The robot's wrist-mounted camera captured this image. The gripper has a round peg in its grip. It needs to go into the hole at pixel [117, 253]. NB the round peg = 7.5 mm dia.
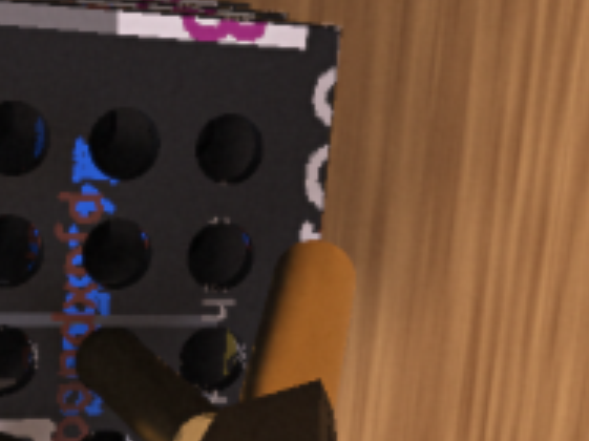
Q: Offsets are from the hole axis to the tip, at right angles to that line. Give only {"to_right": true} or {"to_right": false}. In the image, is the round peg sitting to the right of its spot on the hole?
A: {"to_right": true}
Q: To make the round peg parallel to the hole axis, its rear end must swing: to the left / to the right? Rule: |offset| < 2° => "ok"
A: right
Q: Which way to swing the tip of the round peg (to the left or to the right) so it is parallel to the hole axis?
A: left
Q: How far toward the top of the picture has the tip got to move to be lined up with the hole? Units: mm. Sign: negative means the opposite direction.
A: -6
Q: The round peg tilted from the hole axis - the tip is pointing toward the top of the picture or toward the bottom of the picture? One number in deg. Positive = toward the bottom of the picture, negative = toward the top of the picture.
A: -9
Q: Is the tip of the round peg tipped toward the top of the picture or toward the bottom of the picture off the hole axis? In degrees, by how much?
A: up, 9°
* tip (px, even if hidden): (315, 276)
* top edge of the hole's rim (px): (115, 218)
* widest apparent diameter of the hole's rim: 73 px
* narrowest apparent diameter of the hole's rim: 69 px
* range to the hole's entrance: 19.9 cm
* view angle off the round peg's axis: 23°
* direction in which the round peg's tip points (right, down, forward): [0.03, -0.45, 0.89]
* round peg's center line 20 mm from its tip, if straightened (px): (408, 330)
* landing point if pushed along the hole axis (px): (175, 197)
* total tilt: 29°
